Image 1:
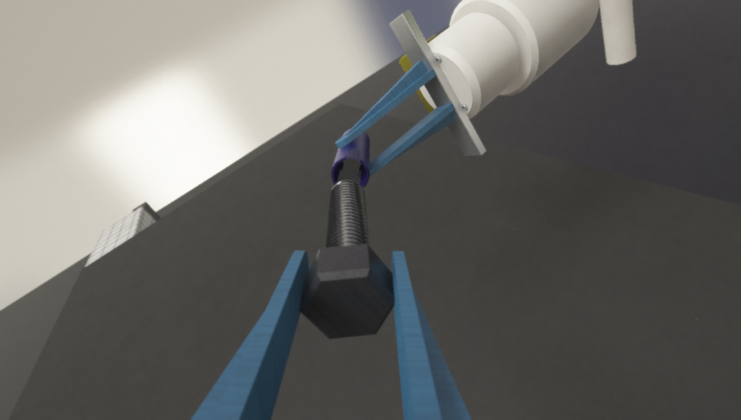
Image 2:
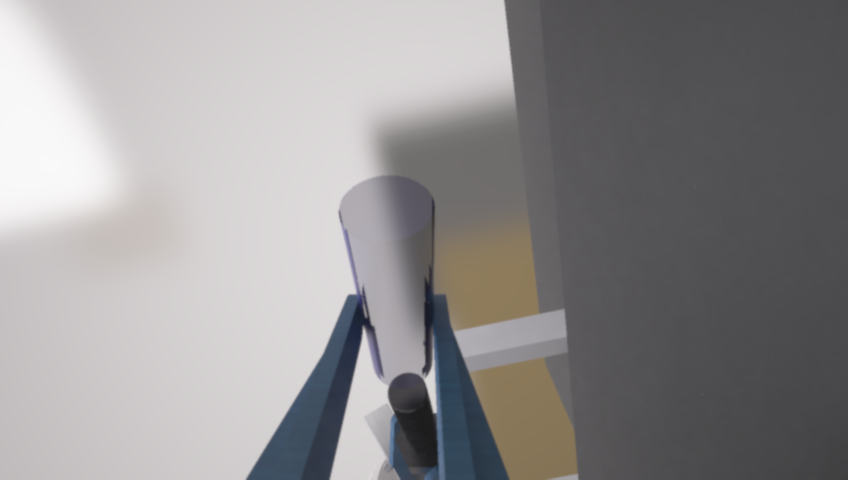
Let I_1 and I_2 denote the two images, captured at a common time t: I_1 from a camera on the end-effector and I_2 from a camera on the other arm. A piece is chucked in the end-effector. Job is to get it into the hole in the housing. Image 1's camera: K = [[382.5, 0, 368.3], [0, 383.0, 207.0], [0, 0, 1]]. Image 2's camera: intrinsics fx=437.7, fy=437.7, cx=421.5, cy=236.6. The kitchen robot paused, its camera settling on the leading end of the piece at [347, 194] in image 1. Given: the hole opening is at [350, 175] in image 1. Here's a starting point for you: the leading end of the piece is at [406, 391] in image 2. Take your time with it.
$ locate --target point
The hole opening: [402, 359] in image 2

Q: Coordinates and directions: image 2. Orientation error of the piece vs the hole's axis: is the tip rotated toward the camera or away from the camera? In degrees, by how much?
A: Away, 1°

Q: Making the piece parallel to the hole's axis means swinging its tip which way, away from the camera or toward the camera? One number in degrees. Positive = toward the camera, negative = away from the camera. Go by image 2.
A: 1

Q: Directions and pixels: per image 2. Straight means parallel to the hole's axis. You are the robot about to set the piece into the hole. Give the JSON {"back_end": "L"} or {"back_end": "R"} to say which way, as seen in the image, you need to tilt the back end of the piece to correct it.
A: {"back_end": "L"}

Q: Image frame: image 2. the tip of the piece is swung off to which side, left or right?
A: left

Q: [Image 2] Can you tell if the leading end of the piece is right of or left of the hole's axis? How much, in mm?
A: Right, 0.3 mm

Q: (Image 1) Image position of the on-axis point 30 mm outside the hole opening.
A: [346, 196]

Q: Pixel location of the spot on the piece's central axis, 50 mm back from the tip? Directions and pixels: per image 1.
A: [347, 259]

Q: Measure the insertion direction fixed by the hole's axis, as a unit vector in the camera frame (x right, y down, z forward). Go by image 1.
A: [0.01, -0.39, 0.92]

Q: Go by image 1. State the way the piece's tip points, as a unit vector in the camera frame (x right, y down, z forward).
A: [-0.05, -0.47, 0.88]

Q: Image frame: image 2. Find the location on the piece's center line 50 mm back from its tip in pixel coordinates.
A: [421, 432]

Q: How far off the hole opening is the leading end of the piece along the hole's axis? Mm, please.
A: 27.4 mm

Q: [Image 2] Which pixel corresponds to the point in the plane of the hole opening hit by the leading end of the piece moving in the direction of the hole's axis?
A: [403, 359]

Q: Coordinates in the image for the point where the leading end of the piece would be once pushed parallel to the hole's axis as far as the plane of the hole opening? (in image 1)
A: [350, 175]
